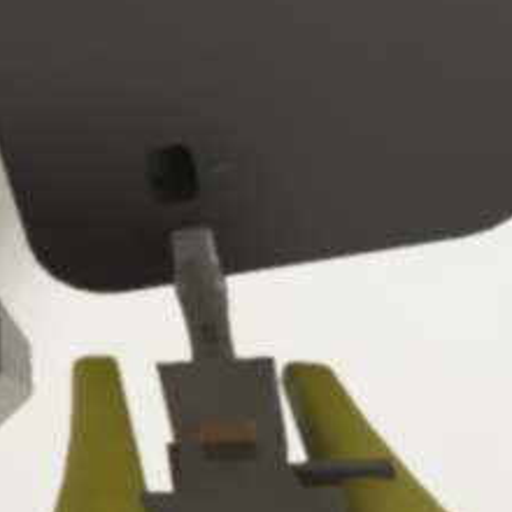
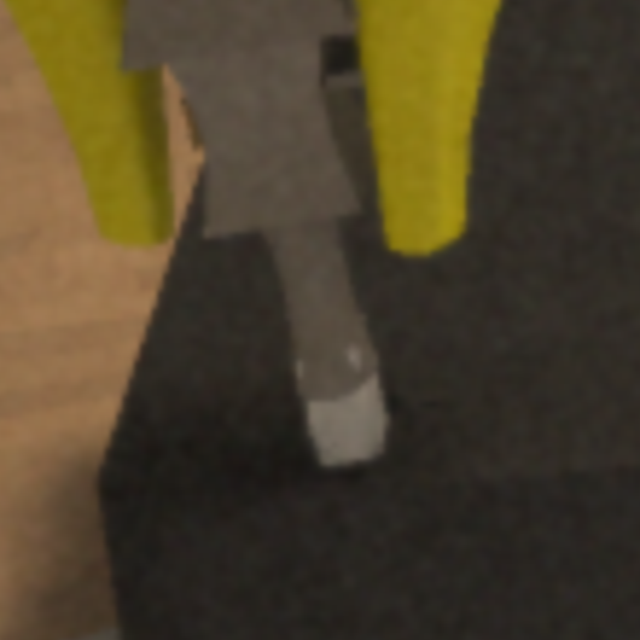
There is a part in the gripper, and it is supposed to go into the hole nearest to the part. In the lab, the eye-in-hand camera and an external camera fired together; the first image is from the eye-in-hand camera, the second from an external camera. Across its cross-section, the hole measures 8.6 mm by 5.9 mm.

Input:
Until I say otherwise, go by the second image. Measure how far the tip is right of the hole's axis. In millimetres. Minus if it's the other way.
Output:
-0.9

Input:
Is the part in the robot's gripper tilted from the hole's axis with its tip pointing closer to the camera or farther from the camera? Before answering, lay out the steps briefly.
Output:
If it were straight, the part would be seen about 72° from end-on
It's seen about 68° from end-on
Its back end leans 72 - 68 = 4° closer to the camera, so its tip points farther from the camera
Answer: farther

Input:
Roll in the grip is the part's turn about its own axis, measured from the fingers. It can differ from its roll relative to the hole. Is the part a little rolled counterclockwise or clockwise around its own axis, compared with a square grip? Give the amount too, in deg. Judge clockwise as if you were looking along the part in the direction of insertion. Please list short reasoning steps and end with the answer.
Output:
Across its tip, its midline runs from (322, 447) to (384, 437)
Square in the fingers, that would run from (324, 444) to (383, 440)
So it's rolled about 15° counterclockwise
Answer: counterclockwise, 15 deg

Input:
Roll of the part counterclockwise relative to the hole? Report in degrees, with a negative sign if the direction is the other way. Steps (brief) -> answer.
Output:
Across its tip, its midline runs from (322, 447) to (384, 437)
Matched to the hole, that would run from (322, 448) to (384, 436)
So it's rolled about 2° clockwise
Answer: -2

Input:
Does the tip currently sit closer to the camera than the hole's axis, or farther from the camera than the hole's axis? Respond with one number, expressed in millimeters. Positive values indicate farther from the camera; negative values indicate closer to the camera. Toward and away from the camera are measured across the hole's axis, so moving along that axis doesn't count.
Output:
-11.0

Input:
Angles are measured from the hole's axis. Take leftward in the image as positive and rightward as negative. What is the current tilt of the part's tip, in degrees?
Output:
-5°

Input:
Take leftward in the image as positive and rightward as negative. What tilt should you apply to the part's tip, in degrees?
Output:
5°
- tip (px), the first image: (193, 249)
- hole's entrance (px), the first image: (172, 174)
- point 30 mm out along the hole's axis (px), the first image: (232, 377)
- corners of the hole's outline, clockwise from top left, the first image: (141, 151), (189, 141), (203, 198), (155, 206)
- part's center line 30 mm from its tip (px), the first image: (238, 490)
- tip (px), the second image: (353, 442)
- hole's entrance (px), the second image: (360, 410)
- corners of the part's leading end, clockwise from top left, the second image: (326, 427), (388, 417), (380, 457), (318, 467)
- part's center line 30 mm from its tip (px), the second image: (266, 78)
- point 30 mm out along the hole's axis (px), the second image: (308, 39)
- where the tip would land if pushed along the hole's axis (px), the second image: (355, 454)
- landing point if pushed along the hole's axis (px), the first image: (192, 244)

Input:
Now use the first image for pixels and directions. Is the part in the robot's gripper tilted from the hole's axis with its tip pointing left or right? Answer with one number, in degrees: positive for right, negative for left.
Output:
5

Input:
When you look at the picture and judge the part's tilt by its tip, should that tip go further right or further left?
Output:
The tip should go further left.

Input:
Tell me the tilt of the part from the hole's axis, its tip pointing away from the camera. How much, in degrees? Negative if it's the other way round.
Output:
-5

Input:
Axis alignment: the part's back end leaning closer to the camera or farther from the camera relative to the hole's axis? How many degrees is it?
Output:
farther, 5 deg
